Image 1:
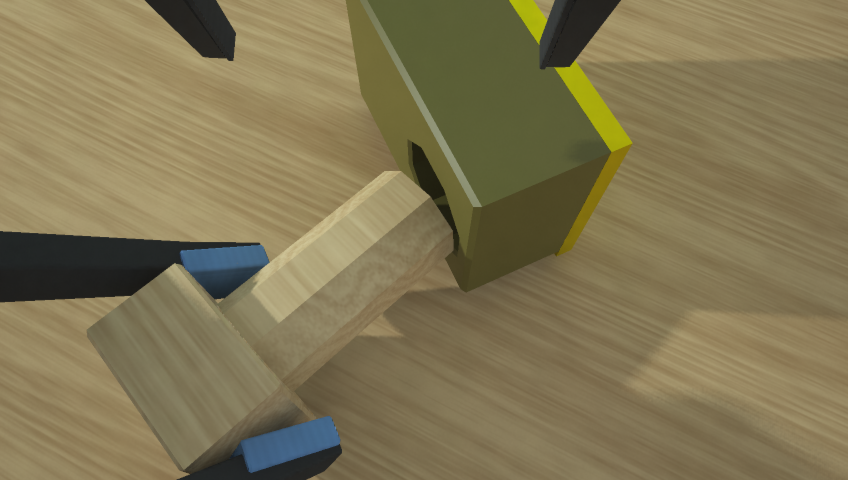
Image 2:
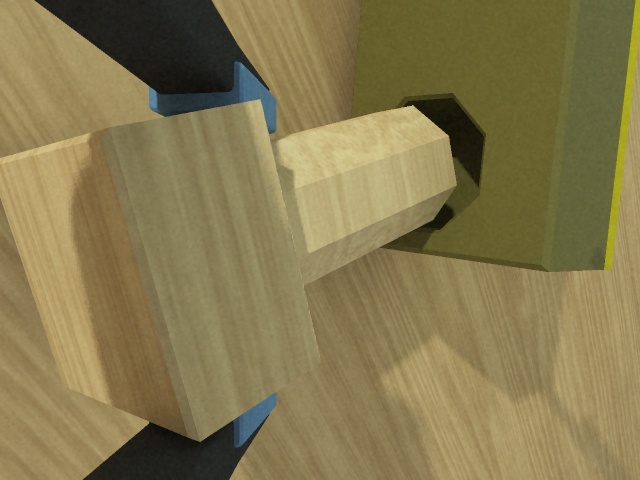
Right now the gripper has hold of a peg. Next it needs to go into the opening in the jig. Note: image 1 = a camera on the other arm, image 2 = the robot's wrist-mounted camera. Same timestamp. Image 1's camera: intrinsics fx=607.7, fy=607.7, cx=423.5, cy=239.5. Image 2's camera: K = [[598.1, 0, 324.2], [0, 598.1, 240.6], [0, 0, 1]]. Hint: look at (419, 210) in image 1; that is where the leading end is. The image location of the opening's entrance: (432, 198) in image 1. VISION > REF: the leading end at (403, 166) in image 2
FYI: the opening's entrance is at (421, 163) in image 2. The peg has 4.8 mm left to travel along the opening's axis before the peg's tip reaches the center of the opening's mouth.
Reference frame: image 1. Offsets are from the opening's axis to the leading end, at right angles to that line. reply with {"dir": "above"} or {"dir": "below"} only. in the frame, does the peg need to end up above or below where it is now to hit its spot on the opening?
{"dir": "above"}
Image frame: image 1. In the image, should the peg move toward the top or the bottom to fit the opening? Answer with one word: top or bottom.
top
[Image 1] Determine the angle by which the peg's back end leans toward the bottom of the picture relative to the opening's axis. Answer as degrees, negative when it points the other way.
16
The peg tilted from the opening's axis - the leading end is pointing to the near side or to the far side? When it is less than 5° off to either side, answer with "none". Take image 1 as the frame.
far side
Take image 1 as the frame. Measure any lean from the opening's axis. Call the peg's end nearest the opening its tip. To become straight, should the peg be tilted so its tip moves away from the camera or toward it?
It should be tilted so its tip moves toward the camera.
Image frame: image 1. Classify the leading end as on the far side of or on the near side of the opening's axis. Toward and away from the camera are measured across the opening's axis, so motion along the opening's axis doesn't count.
far side
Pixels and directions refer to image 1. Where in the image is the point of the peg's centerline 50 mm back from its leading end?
(284, 323)
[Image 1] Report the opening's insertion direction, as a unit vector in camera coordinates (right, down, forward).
[0.91, -0.39, 0.16]
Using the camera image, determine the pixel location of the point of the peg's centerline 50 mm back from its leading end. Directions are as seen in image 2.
(256, 221)
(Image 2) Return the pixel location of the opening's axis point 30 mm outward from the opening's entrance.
(343, 148)
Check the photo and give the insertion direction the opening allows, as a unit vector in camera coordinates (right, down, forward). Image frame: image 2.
[0.69, 0.02, 0.73]
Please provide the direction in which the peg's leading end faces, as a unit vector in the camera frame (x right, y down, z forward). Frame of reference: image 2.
[0.67, -0.30, 0.68]
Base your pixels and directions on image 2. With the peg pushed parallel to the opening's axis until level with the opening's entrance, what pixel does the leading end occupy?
(414, 168)
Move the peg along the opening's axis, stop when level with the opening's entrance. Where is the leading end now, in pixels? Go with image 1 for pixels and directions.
(434, 204)
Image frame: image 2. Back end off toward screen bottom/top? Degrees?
Toward screen bottom, 18°
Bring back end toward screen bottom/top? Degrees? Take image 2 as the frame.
Toward screen top, 18°
